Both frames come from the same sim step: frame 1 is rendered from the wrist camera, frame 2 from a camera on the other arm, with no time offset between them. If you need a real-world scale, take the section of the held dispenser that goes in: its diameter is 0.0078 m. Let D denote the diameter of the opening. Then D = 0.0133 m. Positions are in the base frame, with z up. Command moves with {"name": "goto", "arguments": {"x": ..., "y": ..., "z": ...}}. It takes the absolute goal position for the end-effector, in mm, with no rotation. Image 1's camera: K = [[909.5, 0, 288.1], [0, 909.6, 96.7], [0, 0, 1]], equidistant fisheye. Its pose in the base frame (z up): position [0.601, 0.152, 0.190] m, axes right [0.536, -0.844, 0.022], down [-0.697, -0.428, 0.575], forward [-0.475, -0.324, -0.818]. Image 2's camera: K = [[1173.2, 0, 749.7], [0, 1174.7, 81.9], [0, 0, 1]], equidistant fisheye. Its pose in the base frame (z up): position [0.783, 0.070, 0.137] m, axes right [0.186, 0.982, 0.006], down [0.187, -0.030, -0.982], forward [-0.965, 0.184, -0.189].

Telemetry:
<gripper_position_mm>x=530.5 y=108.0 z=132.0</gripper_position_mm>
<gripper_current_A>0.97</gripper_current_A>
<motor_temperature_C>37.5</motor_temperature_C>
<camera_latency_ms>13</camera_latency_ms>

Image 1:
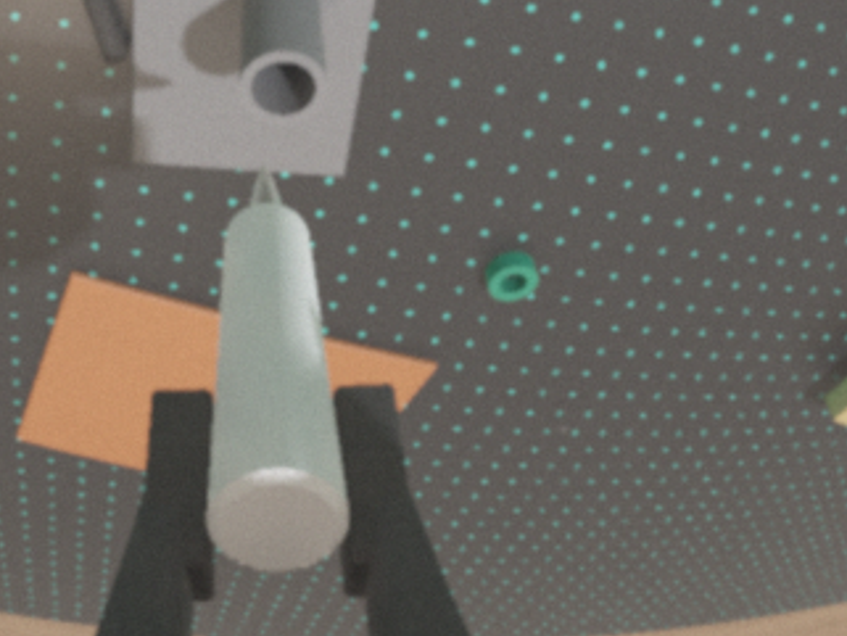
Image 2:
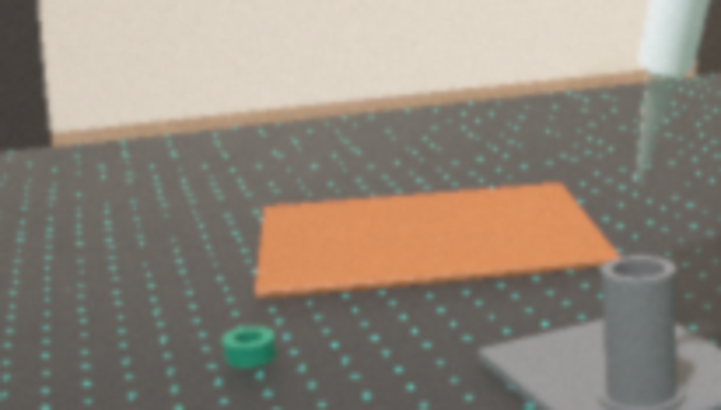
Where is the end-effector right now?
x=530.5 y=108.0 z=132.0
